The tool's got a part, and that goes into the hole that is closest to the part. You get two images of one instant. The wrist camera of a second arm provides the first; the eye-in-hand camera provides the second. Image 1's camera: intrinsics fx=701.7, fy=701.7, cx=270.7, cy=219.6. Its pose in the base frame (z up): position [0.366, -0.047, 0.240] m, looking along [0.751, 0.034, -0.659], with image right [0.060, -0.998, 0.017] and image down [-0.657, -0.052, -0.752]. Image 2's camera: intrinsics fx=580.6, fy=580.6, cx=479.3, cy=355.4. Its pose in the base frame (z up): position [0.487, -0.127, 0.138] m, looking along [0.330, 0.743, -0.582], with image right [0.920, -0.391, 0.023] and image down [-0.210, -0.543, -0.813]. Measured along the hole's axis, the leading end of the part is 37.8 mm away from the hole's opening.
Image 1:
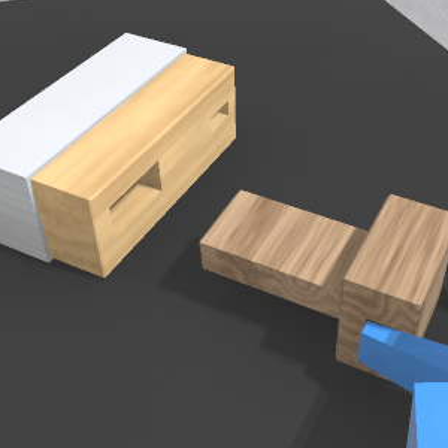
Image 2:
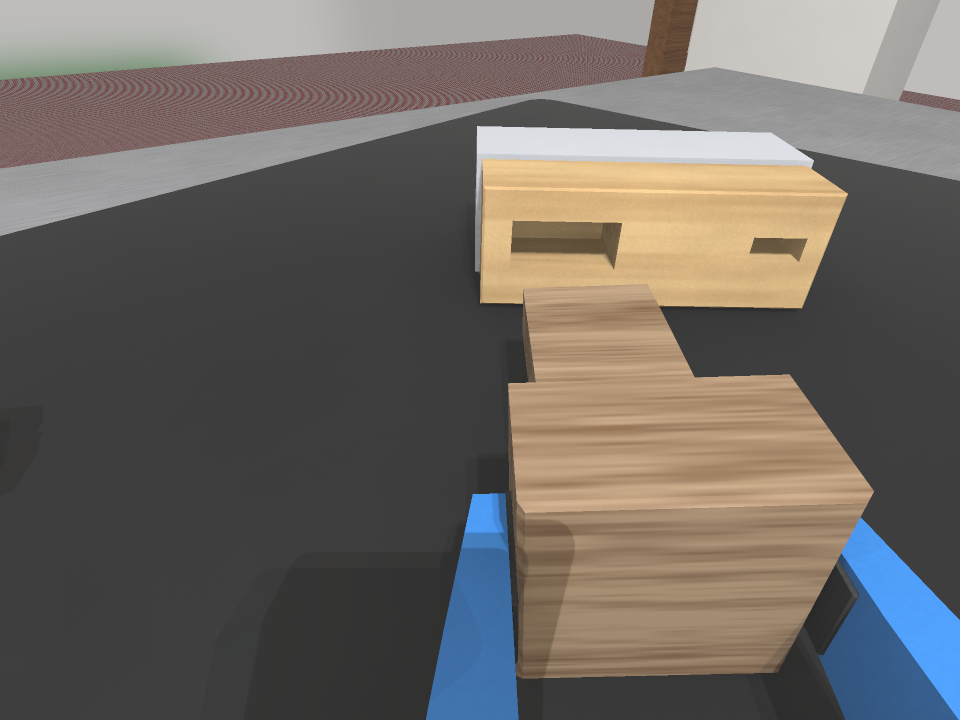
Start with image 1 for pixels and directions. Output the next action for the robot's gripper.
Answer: Roll the part 3 deg clockwise, as seen from its back end. Then slide it straight in.
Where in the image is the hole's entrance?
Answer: (137, 198)
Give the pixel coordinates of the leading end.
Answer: (219, 227)
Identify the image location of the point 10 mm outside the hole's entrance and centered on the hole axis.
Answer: (158, 206)
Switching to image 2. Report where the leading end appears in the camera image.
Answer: (582, 307)
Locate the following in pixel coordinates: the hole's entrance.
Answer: (564, 246)
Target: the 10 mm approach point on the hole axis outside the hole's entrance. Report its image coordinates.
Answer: (568, 260)
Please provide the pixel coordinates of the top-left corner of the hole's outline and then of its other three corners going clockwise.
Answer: (512, 220), (622, 222), (614, 270), (509, 268)
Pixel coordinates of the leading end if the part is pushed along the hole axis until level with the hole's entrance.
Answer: (564, 245)
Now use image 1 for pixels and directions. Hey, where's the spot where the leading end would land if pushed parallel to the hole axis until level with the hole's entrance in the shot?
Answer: (137, 198)
